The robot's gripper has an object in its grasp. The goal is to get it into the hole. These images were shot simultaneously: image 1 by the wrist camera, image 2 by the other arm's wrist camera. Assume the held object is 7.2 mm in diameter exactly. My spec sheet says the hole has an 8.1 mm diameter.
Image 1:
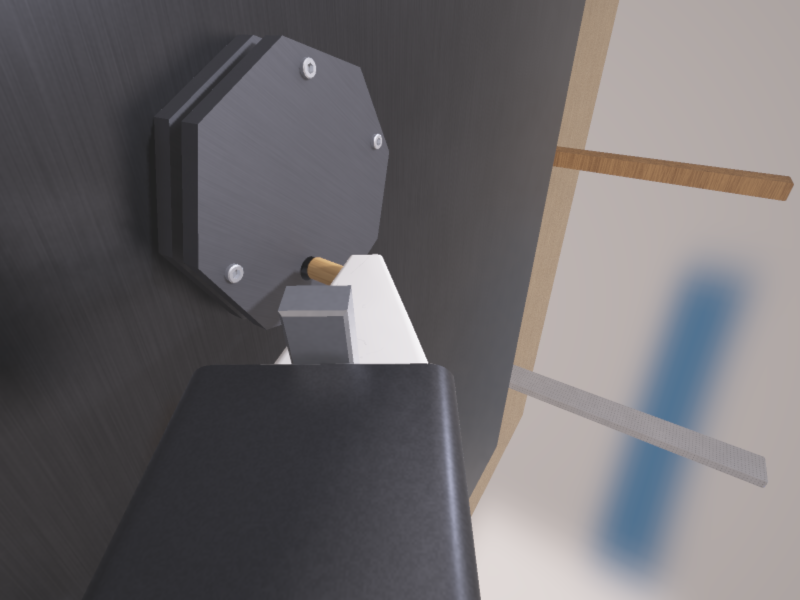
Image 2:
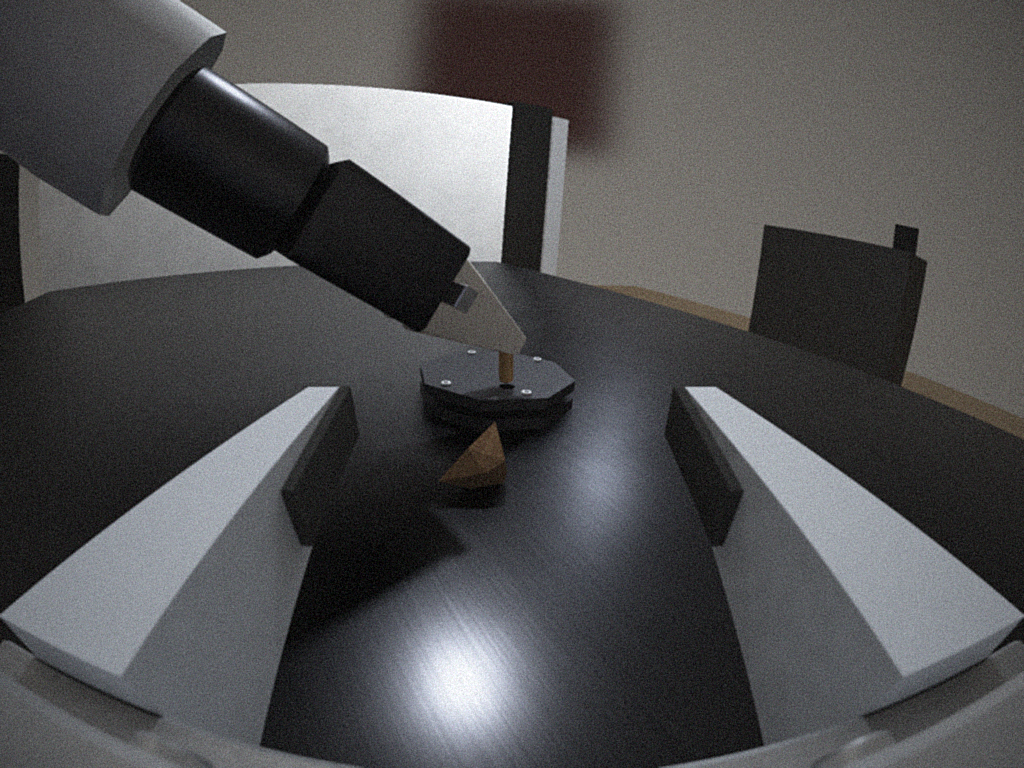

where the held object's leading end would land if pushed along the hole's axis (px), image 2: (505, 385)
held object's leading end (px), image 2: (506, 381)
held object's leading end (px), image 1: (314, 267)
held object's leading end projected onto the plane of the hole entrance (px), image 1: (308, 265)
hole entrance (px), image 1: (309, 268)
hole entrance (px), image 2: (507, 386)
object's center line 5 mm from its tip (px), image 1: (325, 271)
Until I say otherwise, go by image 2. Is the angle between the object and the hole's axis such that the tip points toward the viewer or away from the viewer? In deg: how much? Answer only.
away, 2 degrees
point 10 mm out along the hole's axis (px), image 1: (333, 276)
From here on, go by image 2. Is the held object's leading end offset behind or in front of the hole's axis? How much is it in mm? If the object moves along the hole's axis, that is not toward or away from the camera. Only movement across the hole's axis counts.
behind, 0.9 mm
